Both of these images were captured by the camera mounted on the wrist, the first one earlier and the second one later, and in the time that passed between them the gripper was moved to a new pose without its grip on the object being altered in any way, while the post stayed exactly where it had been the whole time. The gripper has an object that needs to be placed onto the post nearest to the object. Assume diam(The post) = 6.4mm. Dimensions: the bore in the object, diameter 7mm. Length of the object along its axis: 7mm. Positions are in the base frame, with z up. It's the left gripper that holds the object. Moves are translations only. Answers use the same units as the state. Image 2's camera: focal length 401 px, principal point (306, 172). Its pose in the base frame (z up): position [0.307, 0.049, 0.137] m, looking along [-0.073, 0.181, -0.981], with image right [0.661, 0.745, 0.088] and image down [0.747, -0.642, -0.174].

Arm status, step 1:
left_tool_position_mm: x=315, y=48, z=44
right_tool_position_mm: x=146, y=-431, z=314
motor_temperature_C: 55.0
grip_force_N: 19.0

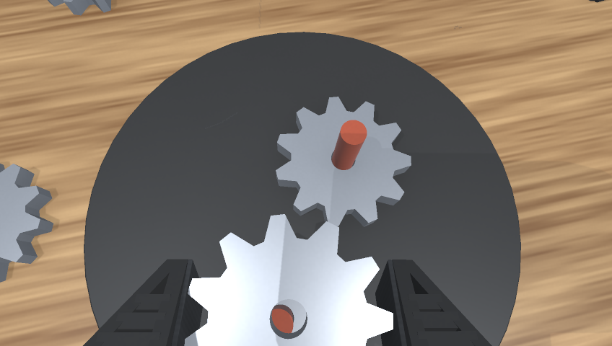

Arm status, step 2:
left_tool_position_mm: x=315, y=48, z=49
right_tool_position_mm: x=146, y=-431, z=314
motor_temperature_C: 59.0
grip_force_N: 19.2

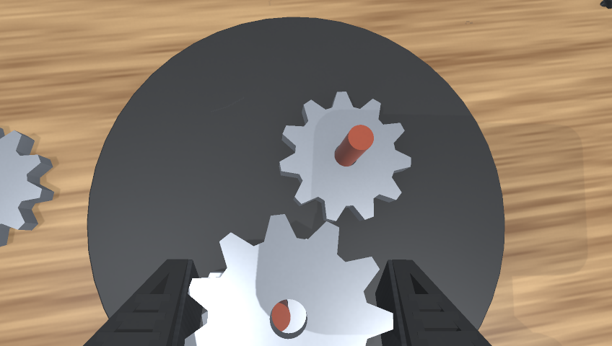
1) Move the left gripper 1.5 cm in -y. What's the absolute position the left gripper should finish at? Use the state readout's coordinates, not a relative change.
x=315, y=33, z=49
